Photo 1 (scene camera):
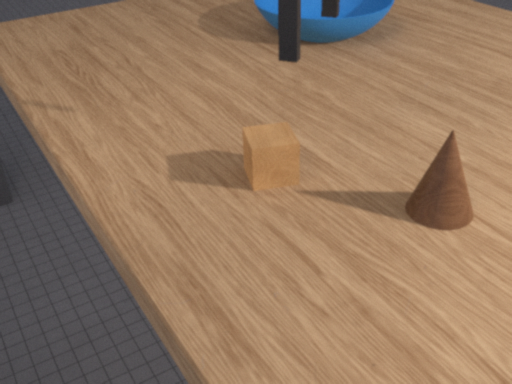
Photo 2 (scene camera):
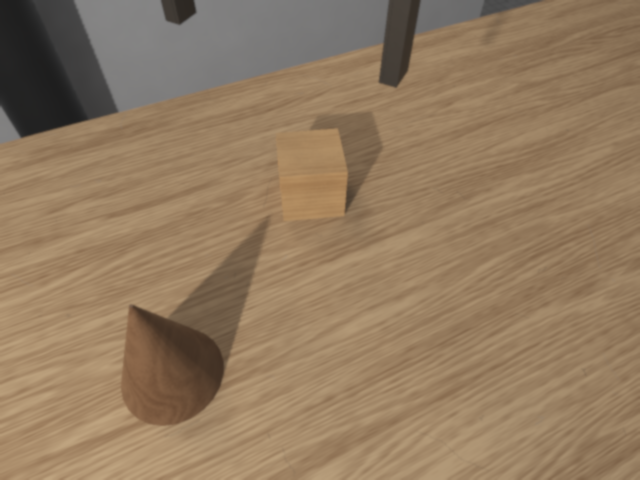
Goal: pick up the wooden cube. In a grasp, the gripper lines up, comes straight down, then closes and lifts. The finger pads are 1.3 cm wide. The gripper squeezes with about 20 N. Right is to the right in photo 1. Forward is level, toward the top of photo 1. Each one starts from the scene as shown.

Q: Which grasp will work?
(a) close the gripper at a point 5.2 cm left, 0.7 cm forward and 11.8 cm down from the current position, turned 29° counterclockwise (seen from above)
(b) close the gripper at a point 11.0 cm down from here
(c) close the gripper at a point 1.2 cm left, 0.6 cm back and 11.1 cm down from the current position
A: (a)
